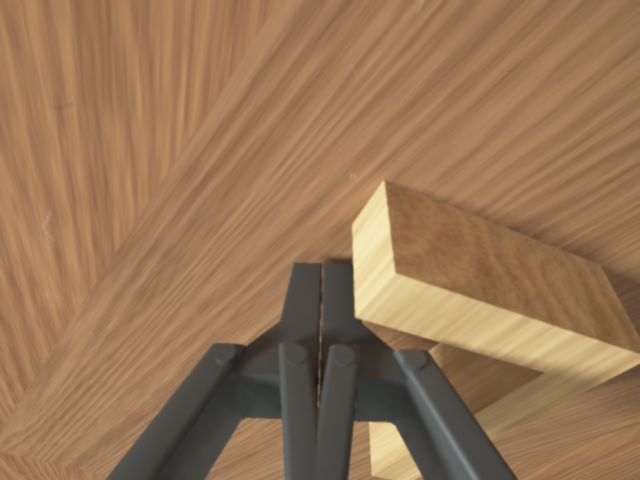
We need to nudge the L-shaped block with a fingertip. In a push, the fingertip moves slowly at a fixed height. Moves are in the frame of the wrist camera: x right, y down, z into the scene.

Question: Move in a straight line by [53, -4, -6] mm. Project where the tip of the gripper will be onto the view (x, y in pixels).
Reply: [520, 276]

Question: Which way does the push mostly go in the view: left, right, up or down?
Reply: right

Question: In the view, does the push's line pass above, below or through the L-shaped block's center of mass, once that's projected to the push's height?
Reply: Above it

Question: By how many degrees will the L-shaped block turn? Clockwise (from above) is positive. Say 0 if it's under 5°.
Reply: 40
